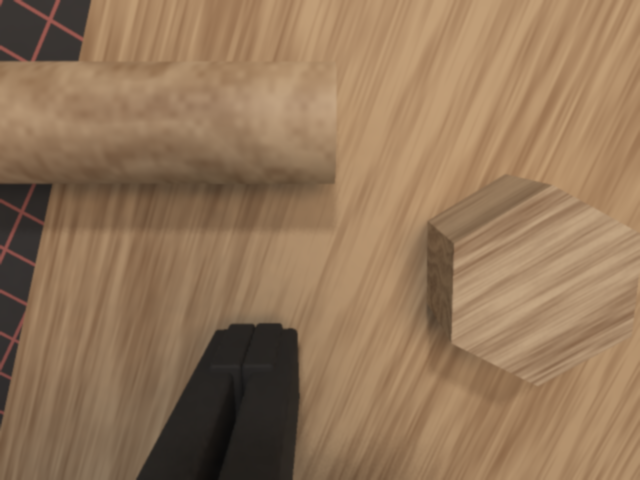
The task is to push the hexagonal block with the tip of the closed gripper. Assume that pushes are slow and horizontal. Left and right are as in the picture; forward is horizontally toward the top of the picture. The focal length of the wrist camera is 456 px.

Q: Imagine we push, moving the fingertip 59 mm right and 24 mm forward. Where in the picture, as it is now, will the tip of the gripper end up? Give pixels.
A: (483, 282)

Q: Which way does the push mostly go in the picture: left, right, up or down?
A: right

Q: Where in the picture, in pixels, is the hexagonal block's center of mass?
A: (520, 273)

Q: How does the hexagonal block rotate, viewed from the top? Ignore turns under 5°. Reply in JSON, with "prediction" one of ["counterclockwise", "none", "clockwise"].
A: {"prediction": "none"}
